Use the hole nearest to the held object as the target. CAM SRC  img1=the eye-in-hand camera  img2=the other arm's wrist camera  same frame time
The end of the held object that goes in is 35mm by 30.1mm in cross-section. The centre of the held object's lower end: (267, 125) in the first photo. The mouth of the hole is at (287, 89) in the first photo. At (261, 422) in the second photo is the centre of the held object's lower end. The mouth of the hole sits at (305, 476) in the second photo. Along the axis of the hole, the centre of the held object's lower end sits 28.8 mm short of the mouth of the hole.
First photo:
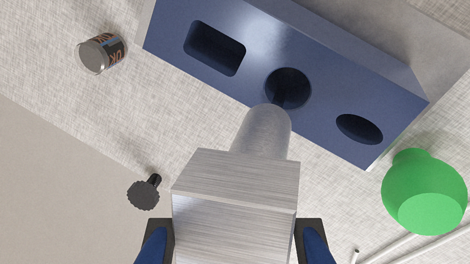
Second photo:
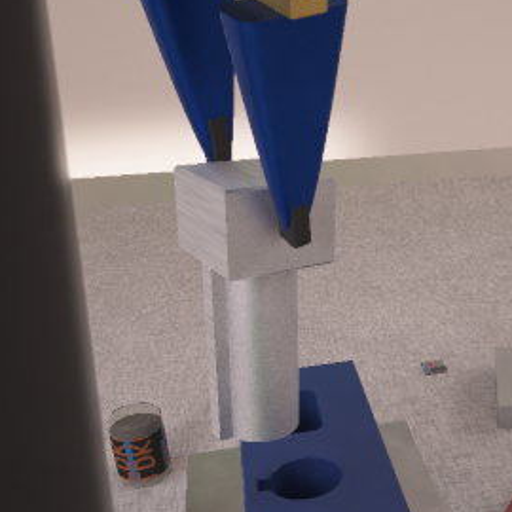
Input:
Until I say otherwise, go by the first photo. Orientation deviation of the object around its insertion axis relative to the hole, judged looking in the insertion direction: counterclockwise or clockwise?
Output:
counterclockwise

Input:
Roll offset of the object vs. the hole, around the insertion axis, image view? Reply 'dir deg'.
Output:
ccw 24

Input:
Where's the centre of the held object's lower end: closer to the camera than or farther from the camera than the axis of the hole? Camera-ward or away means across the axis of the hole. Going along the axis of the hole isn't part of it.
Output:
Farther

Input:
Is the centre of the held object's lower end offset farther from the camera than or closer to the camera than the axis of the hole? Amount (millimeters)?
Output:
14.5 mm farther

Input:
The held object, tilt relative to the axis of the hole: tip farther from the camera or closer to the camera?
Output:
Farther

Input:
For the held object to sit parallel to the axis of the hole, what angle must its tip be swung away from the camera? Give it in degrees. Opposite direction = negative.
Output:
-5

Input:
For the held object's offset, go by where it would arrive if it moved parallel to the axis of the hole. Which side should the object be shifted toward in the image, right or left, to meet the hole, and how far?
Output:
Right, 4.5 mm

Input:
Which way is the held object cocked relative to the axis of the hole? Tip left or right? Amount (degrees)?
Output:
1° left
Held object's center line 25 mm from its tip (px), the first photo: (261, 144)
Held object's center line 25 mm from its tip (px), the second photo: (260, 368)
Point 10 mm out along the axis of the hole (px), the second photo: (303, 456)
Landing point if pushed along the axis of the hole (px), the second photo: (269, 480)
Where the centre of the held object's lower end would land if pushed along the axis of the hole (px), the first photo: (274, 105)

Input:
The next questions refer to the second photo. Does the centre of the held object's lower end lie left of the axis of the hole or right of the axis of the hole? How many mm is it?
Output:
15.1 mm left

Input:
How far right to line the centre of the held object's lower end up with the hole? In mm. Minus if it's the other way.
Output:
15.1

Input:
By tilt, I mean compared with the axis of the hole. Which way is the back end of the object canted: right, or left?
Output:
It's canted right.

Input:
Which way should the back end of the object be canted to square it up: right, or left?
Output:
It should be canted left.
